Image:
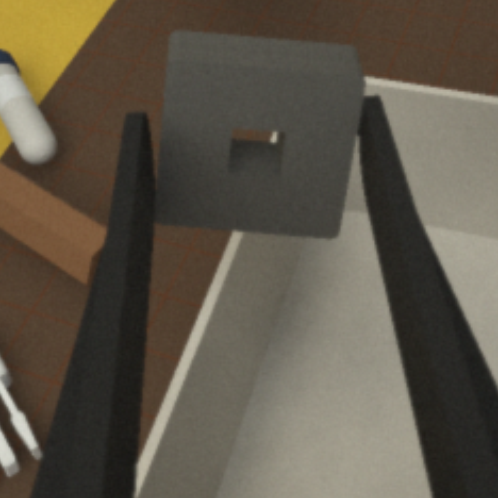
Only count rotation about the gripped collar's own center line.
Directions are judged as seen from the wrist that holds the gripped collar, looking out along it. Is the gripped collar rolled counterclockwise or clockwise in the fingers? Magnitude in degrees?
10.0° clockwise
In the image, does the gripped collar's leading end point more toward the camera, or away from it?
away
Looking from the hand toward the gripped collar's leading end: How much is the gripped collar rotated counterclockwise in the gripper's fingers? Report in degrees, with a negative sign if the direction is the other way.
-10.0
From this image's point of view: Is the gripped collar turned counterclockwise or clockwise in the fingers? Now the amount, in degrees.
10.0° clockwise
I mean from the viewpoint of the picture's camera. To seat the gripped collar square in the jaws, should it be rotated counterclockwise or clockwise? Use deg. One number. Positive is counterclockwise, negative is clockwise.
10.0
